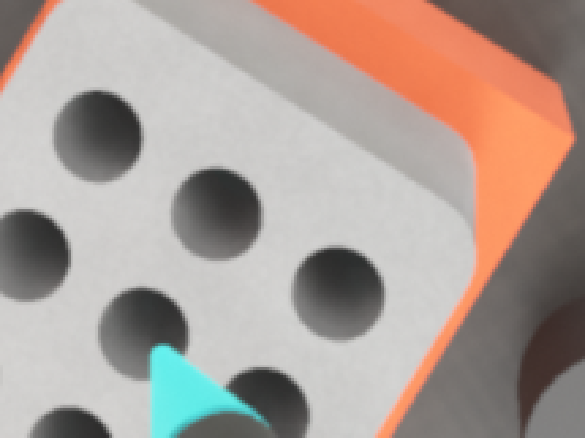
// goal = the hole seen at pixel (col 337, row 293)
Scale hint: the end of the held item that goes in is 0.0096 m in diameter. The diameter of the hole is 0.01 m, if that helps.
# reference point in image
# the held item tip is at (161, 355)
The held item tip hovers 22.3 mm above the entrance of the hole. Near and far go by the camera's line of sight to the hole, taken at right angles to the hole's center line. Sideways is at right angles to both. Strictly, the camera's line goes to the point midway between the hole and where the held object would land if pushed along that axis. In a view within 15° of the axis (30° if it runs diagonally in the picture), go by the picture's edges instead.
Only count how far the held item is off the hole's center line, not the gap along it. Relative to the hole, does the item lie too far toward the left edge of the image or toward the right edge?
It lies too far toward the left edge.
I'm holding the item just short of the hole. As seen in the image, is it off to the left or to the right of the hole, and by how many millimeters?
To the left, 13.2 mm
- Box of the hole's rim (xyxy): [291, 246, 384, 341]
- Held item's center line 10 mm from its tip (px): (184, 405)
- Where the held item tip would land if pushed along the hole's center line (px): (213, 263)
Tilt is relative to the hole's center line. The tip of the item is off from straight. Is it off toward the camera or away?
away
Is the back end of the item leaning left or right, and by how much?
Right, 22°
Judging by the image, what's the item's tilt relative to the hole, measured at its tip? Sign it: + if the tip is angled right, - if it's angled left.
-22°
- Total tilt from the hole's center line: 25°
